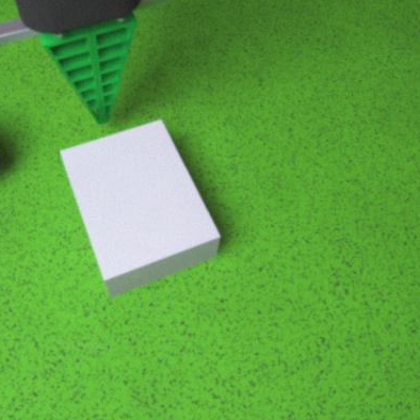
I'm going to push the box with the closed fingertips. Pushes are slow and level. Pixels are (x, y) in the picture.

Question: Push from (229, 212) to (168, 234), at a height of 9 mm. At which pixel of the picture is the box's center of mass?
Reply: (137, 203)

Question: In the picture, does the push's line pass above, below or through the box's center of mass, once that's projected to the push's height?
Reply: Below it

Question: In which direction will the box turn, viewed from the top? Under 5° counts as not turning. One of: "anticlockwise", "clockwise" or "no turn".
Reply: clockwise
